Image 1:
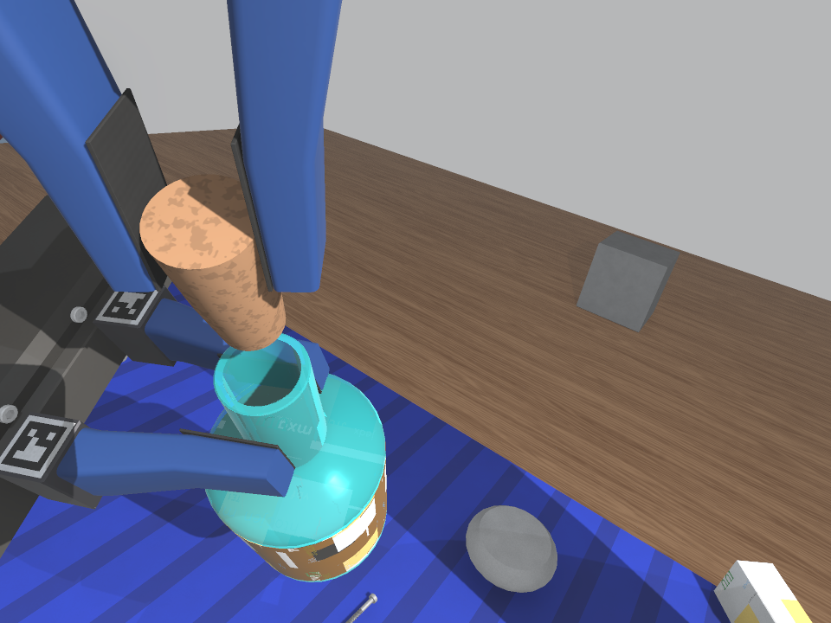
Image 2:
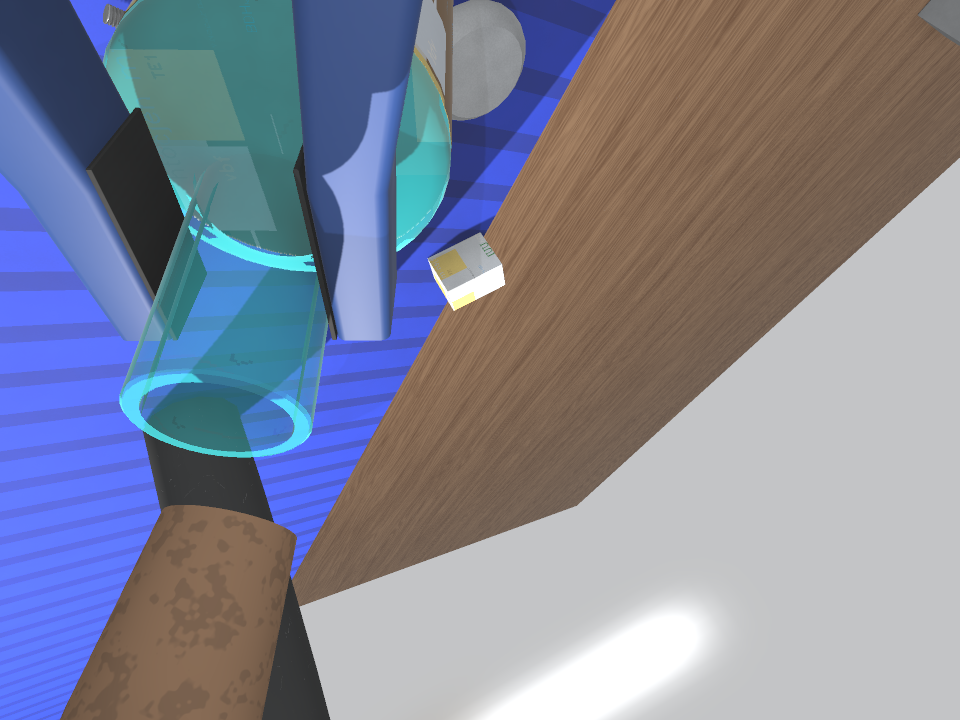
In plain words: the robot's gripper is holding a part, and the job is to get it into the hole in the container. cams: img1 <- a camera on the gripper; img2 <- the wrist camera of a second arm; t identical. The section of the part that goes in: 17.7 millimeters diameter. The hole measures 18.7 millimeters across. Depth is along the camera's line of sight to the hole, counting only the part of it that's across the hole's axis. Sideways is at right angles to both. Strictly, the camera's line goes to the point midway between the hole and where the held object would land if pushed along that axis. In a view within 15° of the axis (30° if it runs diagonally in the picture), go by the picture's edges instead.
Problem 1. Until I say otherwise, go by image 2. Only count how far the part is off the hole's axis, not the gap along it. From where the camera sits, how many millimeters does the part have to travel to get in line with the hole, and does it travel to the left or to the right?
4 mm, to the left
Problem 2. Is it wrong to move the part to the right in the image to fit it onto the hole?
Yes
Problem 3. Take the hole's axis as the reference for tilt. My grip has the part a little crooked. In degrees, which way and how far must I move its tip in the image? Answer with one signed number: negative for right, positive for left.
6°
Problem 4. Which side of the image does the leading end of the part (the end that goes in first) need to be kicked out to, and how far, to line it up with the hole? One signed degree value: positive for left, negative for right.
6°
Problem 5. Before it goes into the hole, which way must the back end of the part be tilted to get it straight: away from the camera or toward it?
The back end must be tilted 6° toward the camera.
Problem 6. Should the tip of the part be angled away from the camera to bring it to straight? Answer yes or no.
yes
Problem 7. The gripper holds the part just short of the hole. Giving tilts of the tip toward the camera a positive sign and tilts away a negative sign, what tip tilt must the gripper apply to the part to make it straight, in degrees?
-6°
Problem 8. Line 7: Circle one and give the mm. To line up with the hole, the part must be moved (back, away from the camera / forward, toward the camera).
Back, away from the camera, 3 mm
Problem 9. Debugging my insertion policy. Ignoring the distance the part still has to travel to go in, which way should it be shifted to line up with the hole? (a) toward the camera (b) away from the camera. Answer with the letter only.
b
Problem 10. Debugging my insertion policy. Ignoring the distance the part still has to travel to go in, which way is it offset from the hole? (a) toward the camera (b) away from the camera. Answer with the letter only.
a
